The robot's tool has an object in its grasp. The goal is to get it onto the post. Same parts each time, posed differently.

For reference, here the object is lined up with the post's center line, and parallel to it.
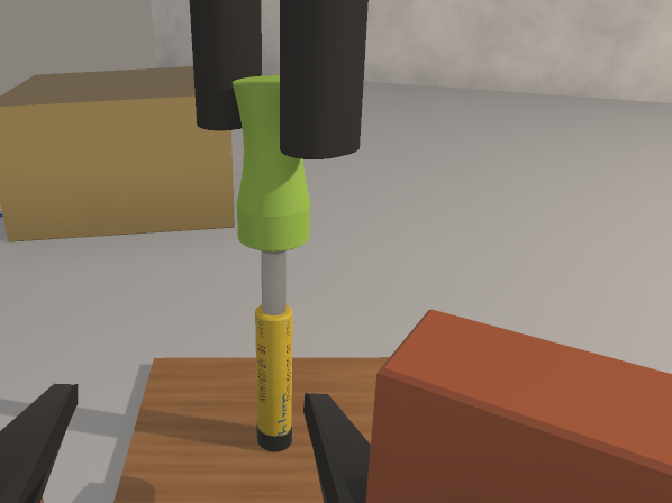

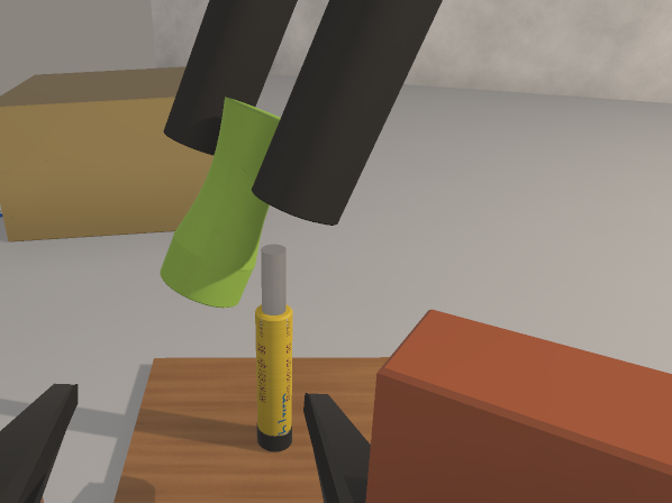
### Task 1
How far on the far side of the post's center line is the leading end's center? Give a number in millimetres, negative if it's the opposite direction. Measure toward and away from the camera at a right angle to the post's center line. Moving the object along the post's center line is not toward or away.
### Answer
-24.6
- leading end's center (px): (199, 286)
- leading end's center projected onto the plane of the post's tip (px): (200, 302)
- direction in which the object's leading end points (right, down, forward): [-0.36, 0.88, 0.30]
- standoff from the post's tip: 3.5 mm

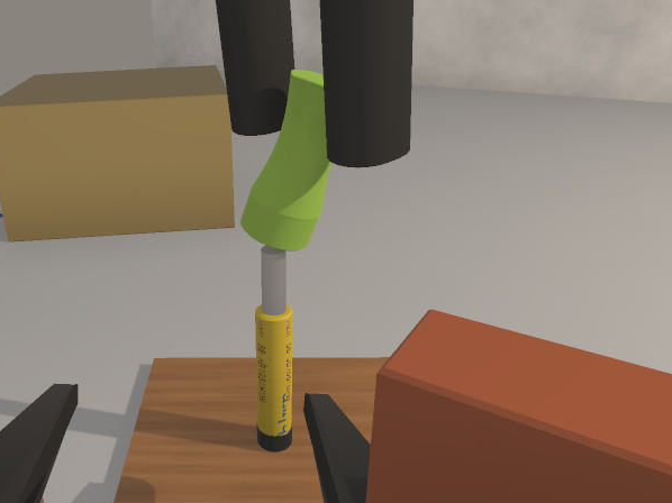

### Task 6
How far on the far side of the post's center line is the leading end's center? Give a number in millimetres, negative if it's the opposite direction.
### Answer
0.1
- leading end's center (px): (274, 232)
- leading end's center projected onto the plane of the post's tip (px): (274, 249)
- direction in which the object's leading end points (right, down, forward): [-0.28, 0.83, 0.49]
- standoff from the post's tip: 4.4 mm

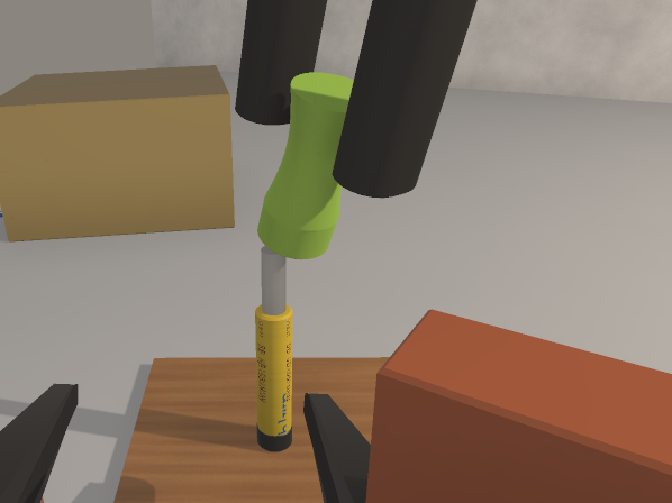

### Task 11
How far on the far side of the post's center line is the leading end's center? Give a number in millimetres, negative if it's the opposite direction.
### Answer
-2.7
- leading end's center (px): (293, 236)
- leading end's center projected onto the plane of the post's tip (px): (292, 253)
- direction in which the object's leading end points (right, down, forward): [-0.14, 0.75, 0.65]
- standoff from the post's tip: 4.4 mm

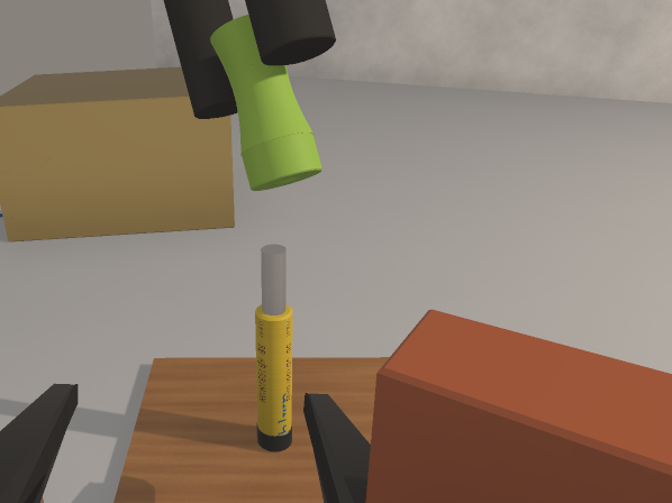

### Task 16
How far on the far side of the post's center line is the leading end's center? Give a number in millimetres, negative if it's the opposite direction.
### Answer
1.4
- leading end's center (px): (286, 180)
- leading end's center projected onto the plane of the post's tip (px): (286, 246)
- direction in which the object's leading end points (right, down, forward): [0.26, 0.97, -0.01]
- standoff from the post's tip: 16.3 mm

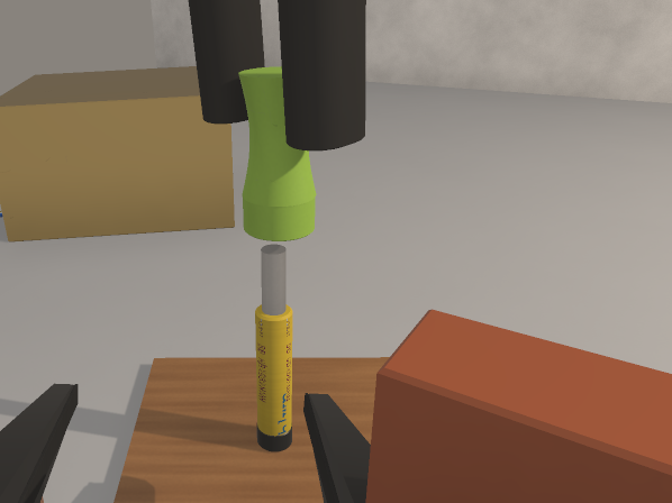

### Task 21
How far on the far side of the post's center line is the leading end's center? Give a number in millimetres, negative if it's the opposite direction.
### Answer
1.9
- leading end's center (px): (278, 227)
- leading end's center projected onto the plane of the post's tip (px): (278, 246)
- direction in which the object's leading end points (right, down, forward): [0.04, 0.90, 0.43]
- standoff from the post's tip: 4.7 mm

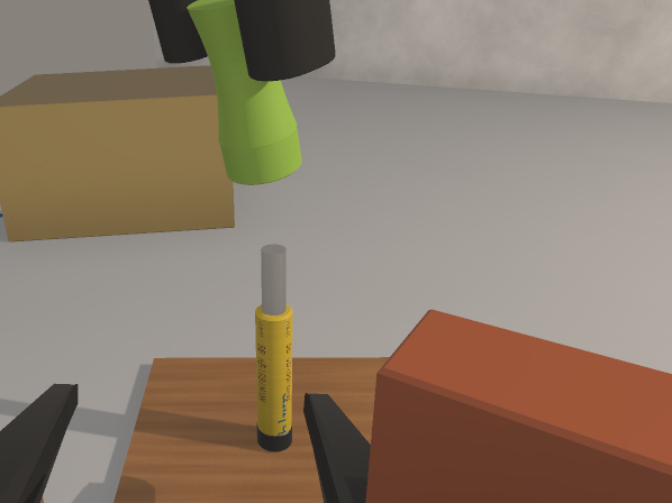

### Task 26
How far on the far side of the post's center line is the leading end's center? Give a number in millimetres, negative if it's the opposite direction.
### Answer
-1.7
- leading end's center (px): (264, 167)
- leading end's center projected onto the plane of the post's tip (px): (265, 252)
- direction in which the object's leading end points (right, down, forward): [0.22, 0.82, 0.53]
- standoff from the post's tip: 20.4 mm

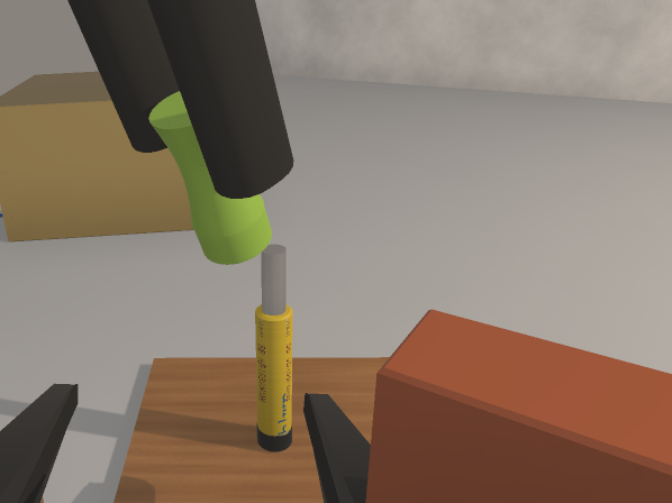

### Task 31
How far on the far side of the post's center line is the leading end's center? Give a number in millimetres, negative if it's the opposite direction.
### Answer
-1.5
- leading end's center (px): (237, 240)
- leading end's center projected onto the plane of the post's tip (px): (237, 252)
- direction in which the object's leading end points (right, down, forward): [0.28, 0.72, 0.63]
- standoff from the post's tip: 3.0 mm
